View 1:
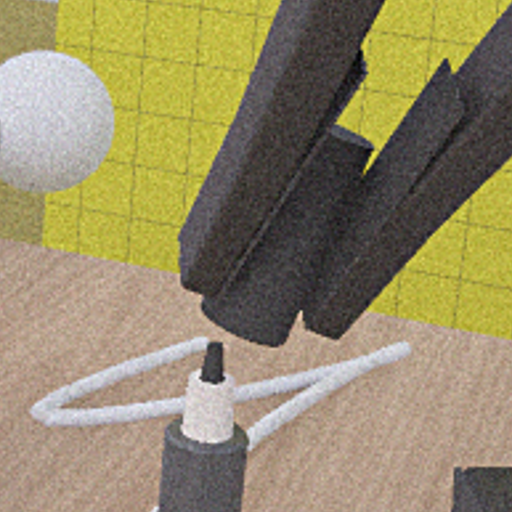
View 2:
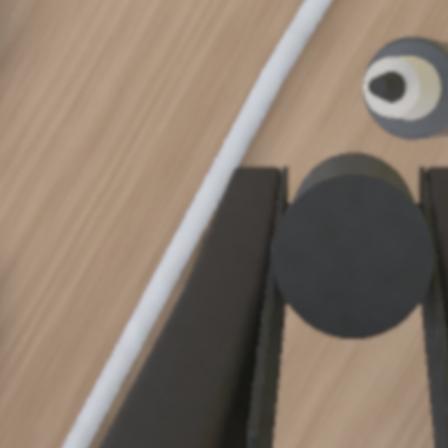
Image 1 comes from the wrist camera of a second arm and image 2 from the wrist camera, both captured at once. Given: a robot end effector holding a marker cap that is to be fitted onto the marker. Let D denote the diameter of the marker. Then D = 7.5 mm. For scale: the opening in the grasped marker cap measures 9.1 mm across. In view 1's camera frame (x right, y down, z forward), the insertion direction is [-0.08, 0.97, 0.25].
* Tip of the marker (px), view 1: (215, 343)
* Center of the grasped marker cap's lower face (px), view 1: (241, 325)
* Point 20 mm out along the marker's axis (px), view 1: (228, 211)
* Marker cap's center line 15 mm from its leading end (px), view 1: (286, 225)
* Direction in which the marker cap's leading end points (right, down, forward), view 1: [-0.38, 0.90, 0.20]
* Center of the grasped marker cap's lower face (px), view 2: (353, 214)
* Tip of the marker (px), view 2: (377, 86)
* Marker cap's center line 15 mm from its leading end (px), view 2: (353, 233)
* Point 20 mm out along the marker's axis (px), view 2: (315, 83)
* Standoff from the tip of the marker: 8.1 mm
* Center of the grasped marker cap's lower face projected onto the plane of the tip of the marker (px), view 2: (376, 207)
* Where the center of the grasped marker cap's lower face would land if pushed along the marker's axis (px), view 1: (236, 380)
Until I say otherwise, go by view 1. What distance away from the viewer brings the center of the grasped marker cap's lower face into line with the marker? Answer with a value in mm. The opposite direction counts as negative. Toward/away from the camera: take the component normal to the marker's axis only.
12.6
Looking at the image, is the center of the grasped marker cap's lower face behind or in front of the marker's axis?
In front
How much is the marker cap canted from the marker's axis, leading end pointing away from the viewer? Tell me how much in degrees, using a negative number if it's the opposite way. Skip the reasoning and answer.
-4
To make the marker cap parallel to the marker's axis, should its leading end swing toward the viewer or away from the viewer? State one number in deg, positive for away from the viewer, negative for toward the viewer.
4
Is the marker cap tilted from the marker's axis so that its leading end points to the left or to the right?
Left
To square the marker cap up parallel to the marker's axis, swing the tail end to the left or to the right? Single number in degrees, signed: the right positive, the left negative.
-18
